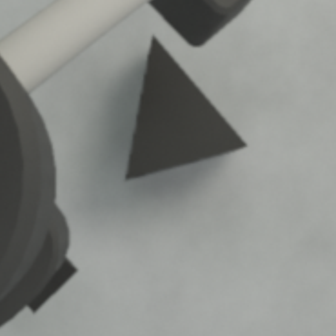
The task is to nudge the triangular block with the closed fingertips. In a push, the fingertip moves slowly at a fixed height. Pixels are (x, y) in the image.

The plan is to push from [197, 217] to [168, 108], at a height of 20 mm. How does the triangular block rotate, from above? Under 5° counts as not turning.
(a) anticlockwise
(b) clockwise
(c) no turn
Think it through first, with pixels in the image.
In the image, it goes mostly up.
The center of mass is at [172, 123].
The push's line passes through the center of mass.
Pushing up, through the center of mass, slides it with almost no turn.
Answer: c
